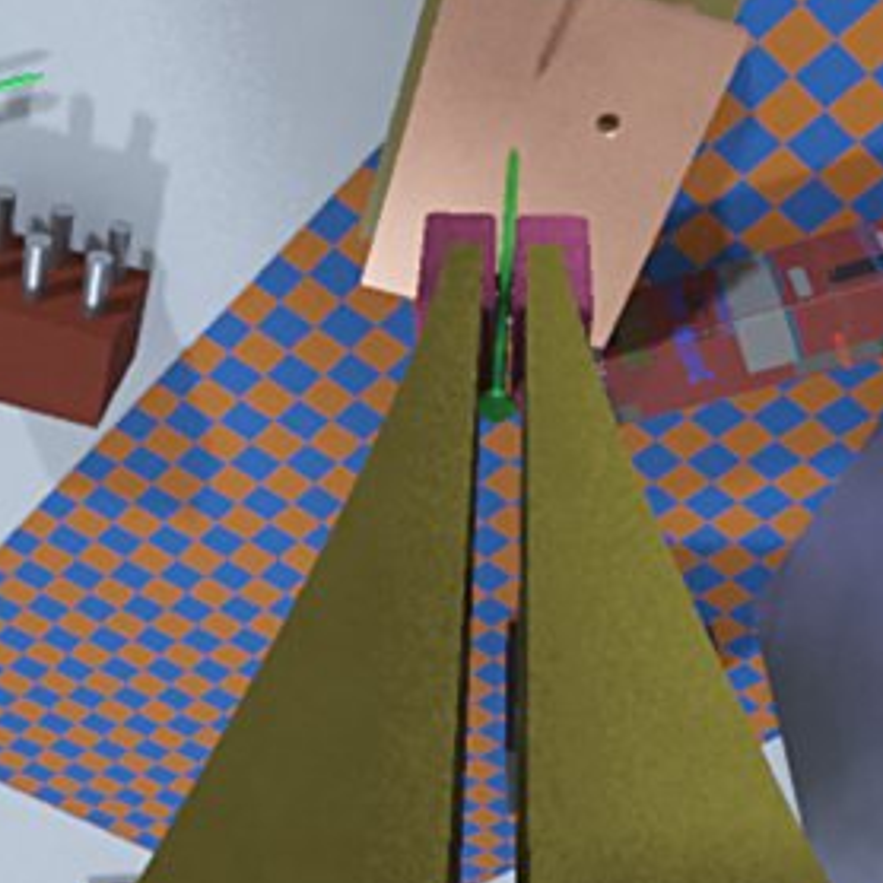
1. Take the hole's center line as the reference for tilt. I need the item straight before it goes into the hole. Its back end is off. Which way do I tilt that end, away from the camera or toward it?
Toward the camera.
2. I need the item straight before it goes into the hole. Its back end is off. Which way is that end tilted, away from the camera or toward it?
Away from the camera.
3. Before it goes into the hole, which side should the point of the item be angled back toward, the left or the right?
It should be angled back toward the left.
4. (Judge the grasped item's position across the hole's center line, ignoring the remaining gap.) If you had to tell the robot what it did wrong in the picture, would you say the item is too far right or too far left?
I'd say it's too far left.
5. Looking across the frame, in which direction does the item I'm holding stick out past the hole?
To the left.
